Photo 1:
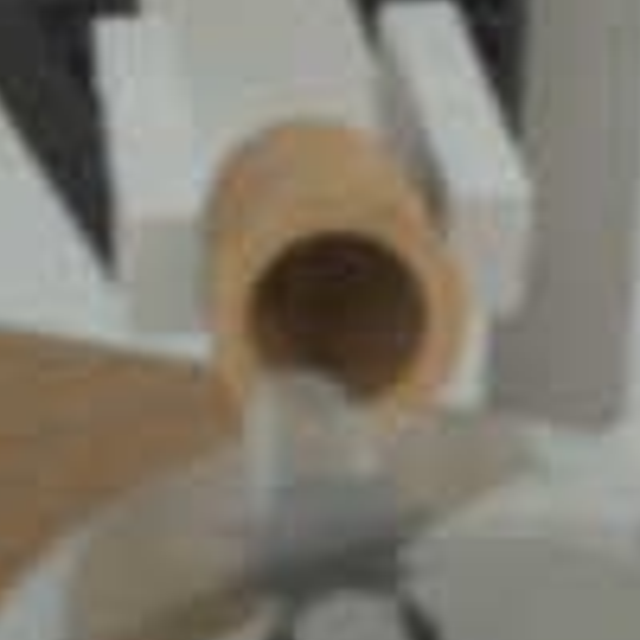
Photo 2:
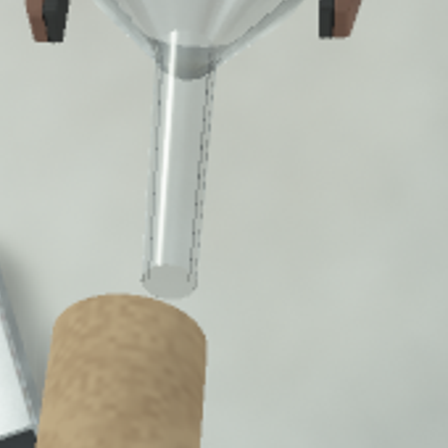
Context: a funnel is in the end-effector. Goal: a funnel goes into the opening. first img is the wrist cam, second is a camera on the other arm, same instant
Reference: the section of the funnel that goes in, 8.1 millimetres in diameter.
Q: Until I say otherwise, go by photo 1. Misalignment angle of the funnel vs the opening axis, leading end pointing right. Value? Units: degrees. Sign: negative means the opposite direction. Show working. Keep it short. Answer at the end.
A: Leading end at (298, 422)
30 mm back along its center line: (340, 603)
If it were straight, that would be at (331, 606)
The difference has a component of 9.0 px right
At about 21.26 px/mm, that's 9.0 / 21.26 = 0.4 mm
Its back end leans asin(0.4 / 30) = 1° that way, so its leading end points left
=> -1

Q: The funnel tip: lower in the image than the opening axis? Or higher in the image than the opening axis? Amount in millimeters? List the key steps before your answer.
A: Leading end at (298, 422), opening at (337, 320)
Gap along the axis ≈ 11.4 mm
Pushed straight in, it lands at (289, 372)
Its miss has a component of 52.6 px down in the image
Scale that way ≈ 14.8 px/mm
Offset = 52.6 / 14.8 = 3.6 mm
=> lower, 3.6 mm

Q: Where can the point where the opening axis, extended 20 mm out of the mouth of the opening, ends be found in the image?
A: (361, 405)

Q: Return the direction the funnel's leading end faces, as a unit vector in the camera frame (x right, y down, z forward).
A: [-0.01, -0.15, 0.99]

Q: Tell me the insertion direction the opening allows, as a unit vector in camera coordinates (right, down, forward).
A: [0.00, -0.15, 0.99]

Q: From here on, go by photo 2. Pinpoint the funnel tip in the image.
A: (169, 282)

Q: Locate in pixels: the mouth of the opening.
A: (130, 343)

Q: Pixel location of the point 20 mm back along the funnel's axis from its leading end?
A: (178, 154)

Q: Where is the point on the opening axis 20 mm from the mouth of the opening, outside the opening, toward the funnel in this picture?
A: (145, 204)

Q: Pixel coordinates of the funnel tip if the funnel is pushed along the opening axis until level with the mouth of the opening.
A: (161, 362)
